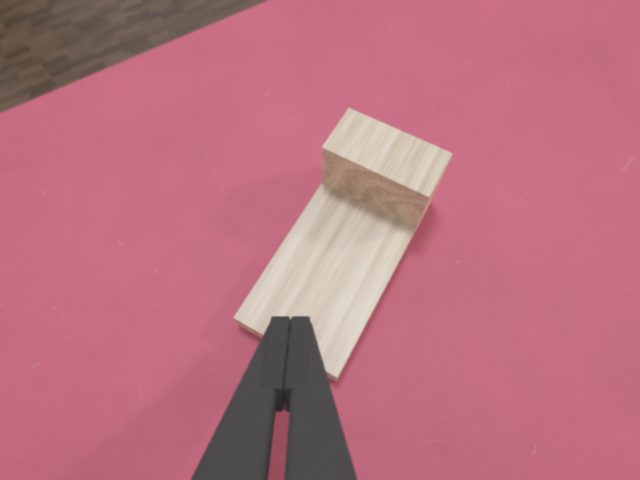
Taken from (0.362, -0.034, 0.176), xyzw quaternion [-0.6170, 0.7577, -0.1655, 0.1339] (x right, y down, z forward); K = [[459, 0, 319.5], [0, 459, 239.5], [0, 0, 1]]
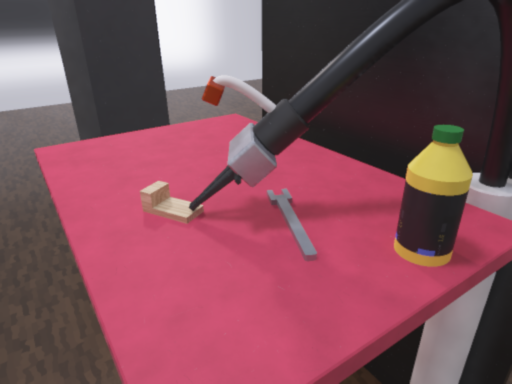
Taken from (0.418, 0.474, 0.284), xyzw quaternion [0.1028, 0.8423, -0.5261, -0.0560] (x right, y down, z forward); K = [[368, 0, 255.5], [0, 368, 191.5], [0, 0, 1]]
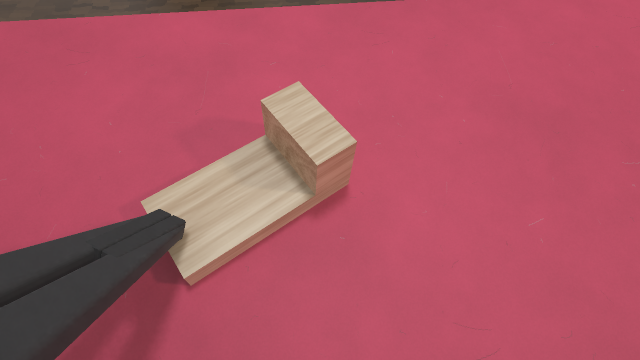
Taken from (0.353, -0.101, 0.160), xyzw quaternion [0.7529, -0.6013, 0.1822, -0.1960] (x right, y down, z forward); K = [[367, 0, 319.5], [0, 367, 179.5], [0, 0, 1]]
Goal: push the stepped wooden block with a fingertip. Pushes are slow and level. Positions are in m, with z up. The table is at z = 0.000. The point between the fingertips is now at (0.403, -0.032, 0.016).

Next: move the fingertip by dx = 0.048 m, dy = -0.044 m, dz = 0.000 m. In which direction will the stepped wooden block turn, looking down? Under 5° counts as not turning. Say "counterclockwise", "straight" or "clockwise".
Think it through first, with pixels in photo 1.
The push goes from (290, 326) to (377, 188).
In photo 1, it goes mostly up.
The center of mass is at (356, 223).
The push's line passes through the center of mass.
Pushing up, through the center of mass, slides it with almost no turn.
Answer: straight

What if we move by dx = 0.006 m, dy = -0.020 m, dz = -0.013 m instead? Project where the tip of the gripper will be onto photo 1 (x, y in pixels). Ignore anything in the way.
(340, 308)

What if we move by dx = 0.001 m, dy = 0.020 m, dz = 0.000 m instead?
(234, 336)

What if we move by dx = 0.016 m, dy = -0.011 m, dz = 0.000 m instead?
(313, 279)

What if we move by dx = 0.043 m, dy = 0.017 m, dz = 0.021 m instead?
(215, 201)

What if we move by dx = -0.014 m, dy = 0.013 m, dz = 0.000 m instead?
(260, 373)
